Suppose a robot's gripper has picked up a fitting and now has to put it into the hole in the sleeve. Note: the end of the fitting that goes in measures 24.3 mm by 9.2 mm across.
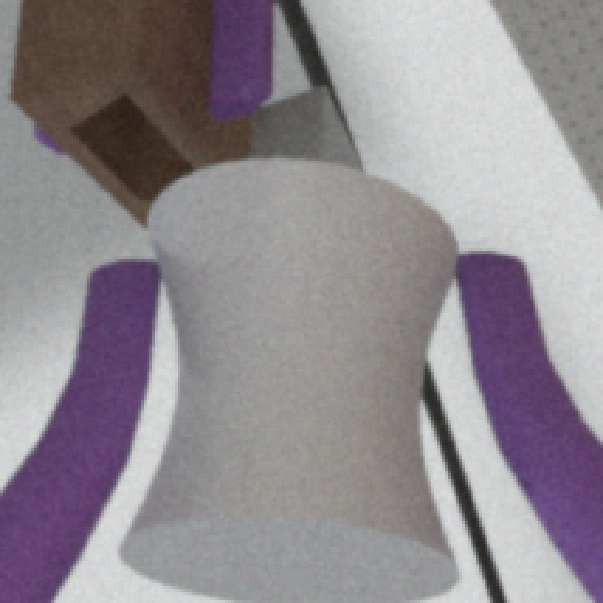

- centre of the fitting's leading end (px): (311, 139)
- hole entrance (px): (140, 158)
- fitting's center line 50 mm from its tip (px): (292, 567)
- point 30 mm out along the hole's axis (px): (127, 388)
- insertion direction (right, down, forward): [-0.01, -0.90, 0.44]
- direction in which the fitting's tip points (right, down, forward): [0.03, -0.92, 0.38]
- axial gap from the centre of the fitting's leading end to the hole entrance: 1.2 mm
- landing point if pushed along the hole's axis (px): (311, 131)
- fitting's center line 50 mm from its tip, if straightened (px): (312, 559)

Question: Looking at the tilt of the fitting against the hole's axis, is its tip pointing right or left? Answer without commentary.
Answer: right

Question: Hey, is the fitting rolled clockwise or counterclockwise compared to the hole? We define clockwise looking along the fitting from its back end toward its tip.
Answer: clockwise

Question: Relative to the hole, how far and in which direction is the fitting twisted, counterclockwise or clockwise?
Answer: It's twisted 8° clockwise.

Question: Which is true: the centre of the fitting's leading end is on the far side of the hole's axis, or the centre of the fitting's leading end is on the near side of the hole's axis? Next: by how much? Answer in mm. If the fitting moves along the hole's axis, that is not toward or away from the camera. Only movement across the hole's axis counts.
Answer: near side, 7.3 mm

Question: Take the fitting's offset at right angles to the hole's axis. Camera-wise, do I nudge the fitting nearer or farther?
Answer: farther

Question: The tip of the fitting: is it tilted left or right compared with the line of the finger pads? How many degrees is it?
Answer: right, 4 degrees

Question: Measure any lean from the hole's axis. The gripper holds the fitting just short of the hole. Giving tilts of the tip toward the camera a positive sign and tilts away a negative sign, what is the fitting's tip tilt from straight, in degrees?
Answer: +4°

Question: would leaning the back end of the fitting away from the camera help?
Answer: no
